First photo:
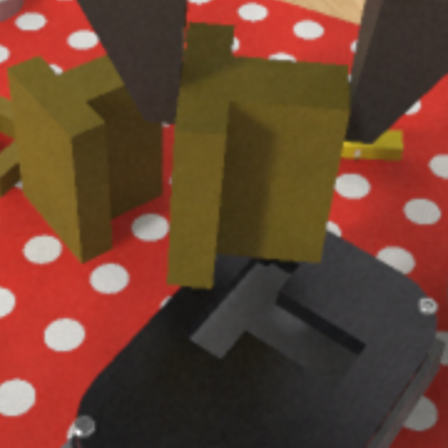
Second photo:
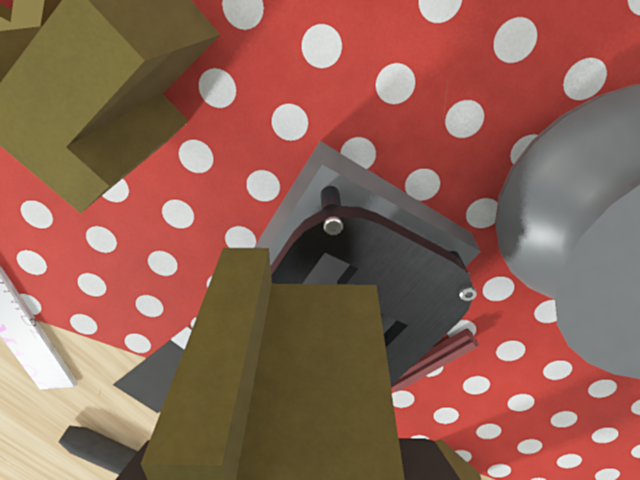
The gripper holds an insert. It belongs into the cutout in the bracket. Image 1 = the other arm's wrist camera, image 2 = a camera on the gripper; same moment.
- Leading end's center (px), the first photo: (246,233)
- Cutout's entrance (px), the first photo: (287,325)
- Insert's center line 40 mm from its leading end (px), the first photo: (262,99)
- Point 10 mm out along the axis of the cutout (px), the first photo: (294,297)
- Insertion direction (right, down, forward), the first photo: [-0.10, 0.71, 0.70]
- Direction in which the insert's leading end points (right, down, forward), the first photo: [-0.05, 0.72, 0.69]
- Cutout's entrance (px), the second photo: (345,319)
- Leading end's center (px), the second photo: (302,306)
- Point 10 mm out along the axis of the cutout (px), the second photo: (348,348)
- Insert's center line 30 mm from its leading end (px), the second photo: (293,429)
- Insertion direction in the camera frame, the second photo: [-0.03, -0.56, 0.83]
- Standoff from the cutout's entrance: 0.0111 m
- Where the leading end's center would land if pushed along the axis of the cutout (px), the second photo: (303,276)
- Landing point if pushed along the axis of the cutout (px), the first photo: (240,264)
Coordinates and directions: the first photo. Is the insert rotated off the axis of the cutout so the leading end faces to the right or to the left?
Right
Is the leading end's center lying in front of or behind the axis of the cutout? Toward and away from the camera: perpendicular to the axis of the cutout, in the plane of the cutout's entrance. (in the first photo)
Behind
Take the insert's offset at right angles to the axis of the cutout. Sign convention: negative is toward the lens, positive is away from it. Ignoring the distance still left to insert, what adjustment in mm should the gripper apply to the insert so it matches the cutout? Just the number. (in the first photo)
-13.5
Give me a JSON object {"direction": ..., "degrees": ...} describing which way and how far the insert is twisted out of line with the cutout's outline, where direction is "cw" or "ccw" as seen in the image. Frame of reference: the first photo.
{"direction": "ccw", "degrees": 30.9}
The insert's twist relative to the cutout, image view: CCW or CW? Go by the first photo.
CCW
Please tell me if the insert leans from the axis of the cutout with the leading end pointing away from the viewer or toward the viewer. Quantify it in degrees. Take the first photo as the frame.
Toward, 0.2°
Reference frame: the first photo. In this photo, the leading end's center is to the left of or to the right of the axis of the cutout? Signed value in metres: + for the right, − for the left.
-0.0131
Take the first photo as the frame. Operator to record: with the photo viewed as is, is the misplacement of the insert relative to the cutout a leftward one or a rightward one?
Leftward
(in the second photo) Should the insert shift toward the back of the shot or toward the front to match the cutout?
Toward the back
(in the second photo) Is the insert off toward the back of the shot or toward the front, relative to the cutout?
Toward the front
